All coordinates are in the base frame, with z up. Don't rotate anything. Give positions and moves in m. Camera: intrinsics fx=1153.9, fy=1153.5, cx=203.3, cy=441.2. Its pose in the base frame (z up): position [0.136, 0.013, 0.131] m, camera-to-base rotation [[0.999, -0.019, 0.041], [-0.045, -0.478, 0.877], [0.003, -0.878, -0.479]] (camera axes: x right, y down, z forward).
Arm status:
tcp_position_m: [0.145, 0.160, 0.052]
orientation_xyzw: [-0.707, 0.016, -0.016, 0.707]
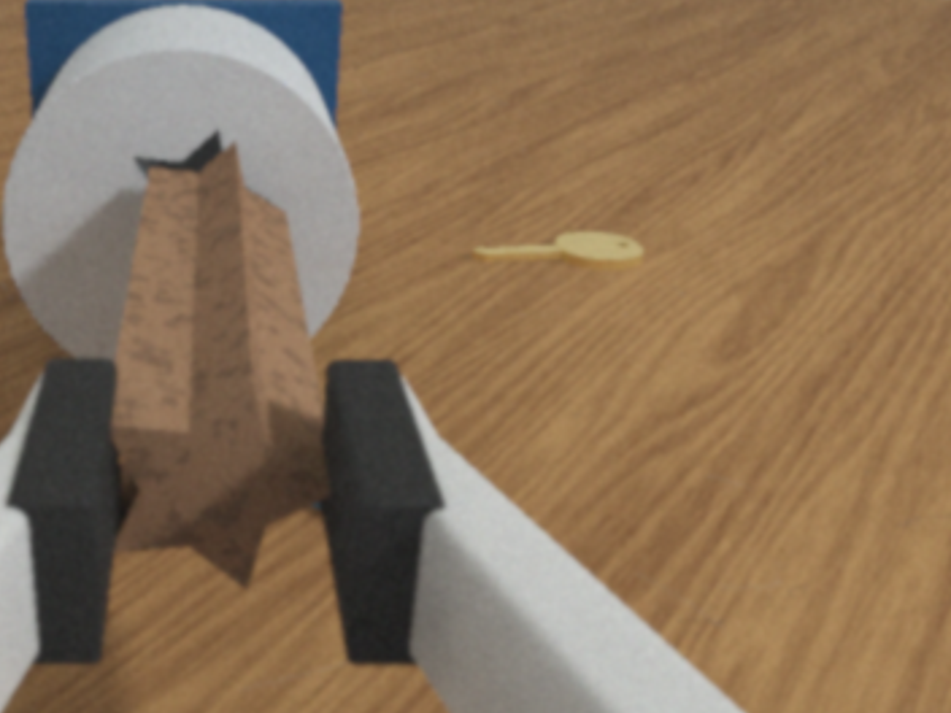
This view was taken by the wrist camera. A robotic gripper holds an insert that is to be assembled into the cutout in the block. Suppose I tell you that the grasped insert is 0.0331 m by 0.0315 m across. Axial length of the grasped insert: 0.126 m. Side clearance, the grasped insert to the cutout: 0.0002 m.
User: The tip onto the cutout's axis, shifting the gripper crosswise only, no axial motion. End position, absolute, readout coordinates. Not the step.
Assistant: [0.141, 0.160, 0.053]
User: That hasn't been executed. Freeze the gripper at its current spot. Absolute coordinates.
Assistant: [0.145, 0.160, 0.052]
